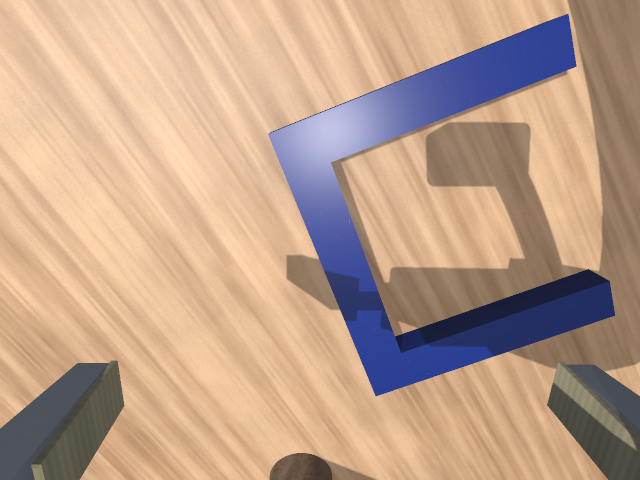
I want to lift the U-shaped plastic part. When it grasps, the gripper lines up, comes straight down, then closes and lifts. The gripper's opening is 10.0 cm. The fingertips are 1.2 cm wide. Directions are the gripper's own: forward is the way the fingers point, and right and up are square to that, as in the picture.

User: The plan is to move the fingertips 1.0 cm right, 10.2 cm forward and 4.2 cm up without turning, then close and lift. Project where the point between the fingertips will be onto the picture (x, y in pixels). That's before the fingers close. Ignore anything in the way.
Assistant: [348, 152]

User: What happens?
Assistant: It's held firmly, and lifts cleanly.

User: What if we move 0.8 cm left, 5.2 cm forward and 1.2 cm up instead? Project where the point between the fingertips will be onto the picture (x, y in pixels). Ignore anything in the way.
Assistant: [305, 256]

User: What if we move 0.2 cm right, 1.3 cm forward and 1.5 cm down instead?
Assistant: [343, 396]

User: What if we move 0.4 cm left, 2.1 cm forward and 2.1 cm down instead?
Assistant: [320, 393]

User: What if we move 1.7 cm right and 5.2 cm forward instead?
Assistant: [375, 288]

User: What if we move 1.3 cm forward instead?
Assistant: [337, 350]

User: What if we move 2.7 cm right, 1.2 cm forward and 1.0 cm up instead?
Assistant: [445, 319]

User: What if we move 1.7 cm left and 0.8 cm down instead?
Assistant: [266, 409]
